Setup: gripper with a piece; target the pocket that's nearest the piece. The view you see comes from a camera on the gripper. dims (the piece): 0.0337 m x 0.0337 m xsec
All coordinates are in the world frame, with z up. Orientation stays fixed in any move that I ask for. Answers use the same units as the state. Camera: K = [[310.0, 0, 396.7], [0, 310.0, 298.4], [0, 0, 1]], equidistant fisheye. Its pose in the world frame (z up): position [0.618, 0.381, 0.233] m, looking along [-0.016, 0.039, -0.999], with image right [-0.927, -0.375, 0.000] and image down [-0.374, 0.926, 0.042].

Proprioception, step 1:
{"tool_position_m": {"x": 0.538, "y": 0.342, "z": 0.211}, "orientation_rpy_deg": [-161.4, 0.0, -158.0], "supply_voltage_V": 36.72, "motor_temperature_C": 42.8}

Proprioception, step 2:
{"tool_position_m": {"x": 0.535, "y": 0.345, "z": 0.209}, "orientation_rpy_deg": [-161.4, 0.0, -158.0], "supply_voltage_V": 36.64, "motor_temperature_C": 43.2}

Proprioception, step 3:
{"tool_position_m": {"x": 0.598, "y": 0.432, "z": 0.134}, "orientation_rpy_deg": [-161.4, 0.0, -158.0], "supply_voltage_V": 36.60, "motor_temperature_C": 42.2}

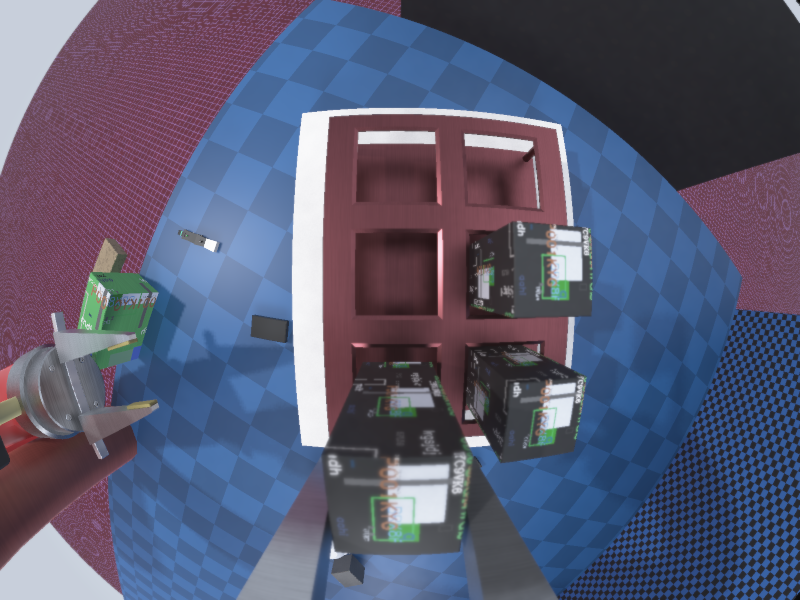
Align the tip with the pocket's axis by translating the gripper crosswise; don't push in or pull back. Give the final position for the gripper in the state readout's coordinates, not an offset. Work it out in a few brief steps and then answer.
Now at {"x": 0.598, "y": 0.432, "z": 0.134}
Move by {"x": 0.001, "y": -0.002, "z": 0.000}
x: 0.598 + 0.001 = 0.599
y: 0.432 - 0.002 = 0.430
z: 0.134 + 0.000 = 0.134
So: {"x": 0.599, "y": 0.430, "z": 0.134}

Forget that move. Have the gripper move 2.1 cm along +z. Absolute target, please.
{"x": 0.598, "y": 0.432, "z": 0.155}

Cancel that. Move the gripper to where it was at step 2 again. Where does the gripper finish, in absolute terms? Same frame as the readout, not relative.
{"x": 0.535, "y": 0.345, "z": 0.209}
